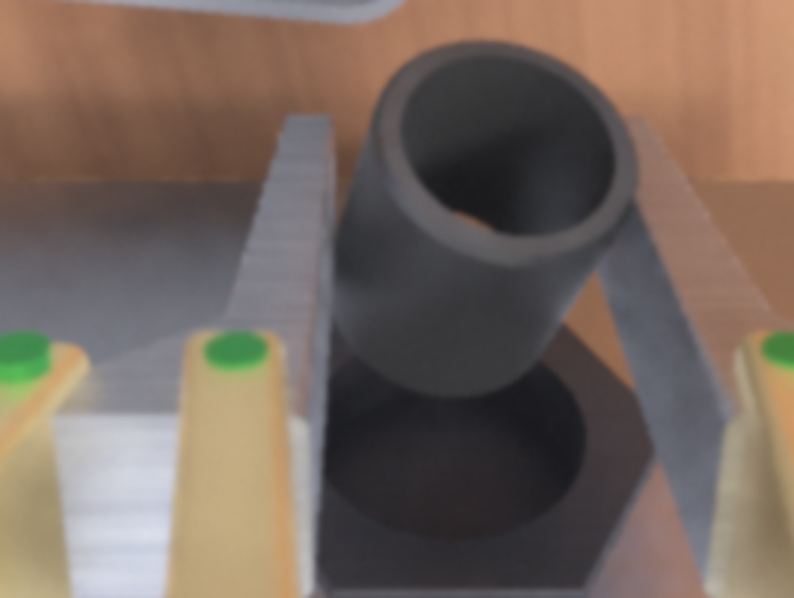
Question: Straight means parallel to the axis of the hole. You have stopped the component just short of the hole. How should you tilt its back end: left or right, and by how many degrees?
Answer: Left, 12°

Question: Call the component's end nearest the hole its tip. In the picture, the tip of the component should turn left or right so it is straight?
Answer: right

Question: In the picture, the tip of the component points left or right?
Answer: left

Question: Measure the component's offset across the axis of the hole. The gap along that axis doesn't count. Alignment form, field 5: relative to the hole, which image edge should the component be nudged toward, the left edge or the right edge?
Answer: Right edge

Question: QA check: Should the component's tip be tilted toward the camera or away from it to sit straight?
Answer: The tip should be tilted 18° toward the camera.

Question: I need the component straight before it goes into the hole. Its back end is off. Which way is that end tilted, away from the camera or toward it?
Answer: Toward the camera.

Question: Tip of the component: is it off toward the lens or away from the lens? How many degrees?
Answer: Away from the lens, 18°

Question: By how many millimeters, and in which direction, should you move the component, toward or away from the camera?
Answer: 9 mm toward the camera

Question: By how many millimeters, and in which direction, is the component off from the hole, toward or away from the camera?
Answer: 9 mm away from the camera
